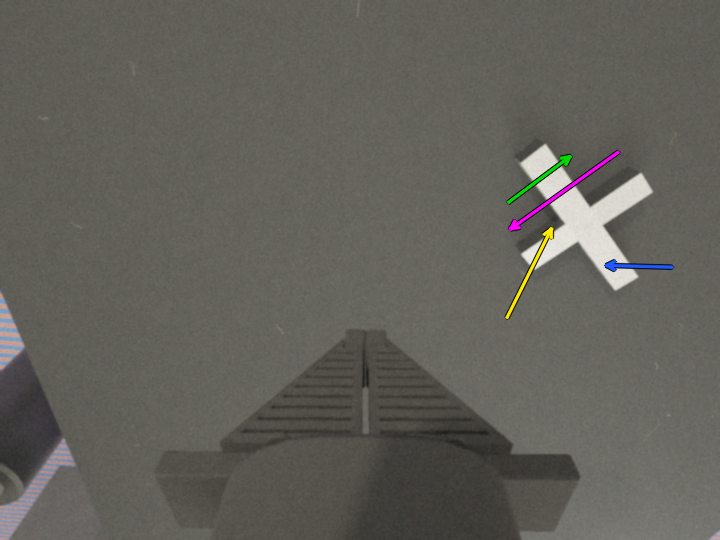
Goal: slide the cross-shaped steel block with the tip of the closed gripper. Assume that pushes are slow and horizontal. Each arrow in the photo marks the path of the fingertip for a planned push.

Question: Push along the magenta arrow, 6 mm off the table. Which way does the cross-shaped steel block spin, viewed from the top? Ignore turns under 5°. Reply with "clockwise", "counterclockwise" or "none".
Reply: counterclockwise
